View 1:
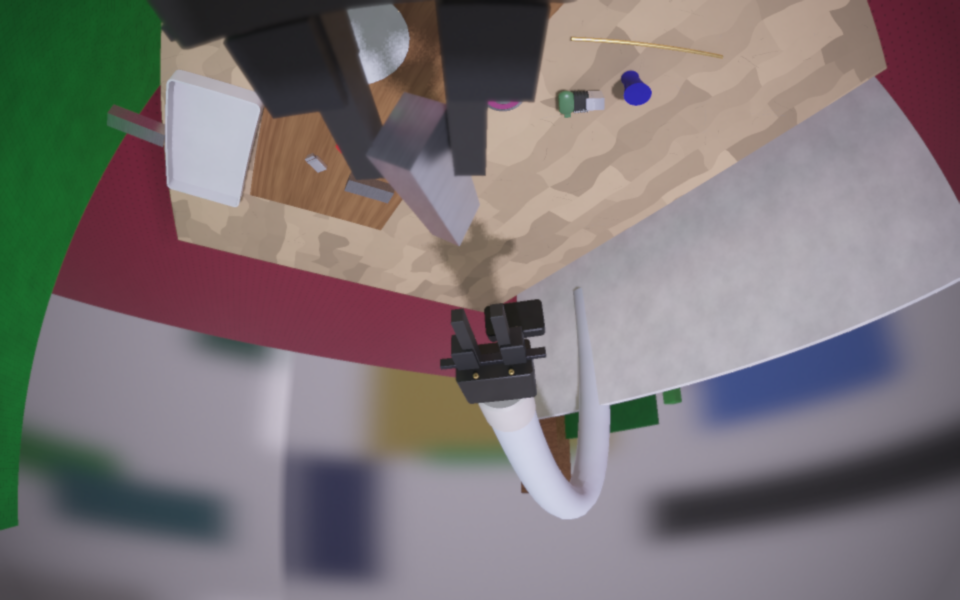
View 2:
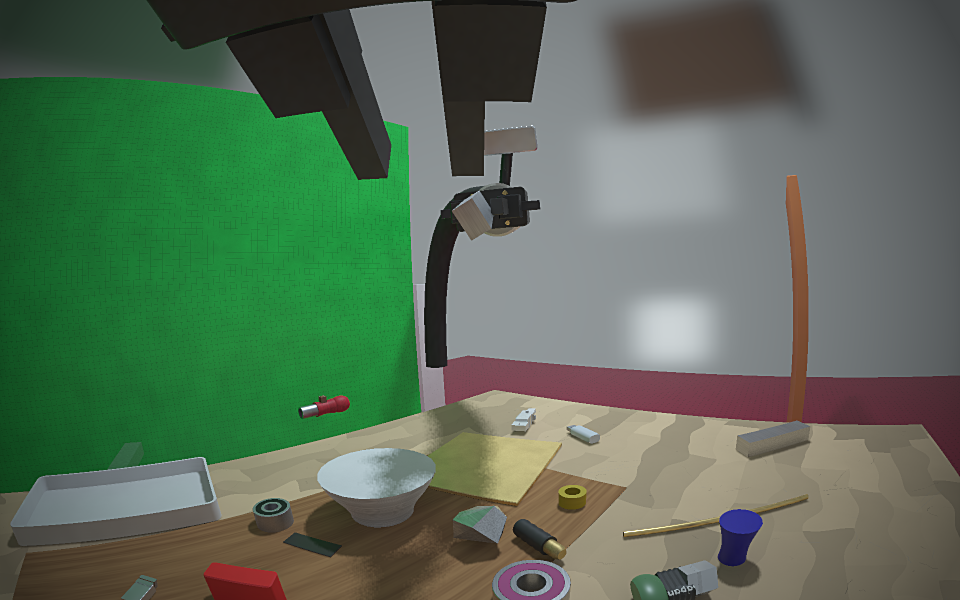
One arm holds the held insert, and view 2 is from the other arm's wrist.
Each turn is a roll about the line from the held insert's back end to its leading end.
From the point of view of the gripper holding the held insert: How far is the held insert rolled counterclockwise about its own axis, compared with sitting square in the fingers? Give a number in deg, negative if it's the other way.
-26
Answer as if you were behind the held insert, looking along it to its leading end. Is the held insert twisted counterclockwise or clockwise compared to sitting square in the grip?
Clockwise
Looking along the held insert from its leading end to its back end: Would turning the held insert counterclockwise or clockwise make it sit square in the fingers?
Clockwise
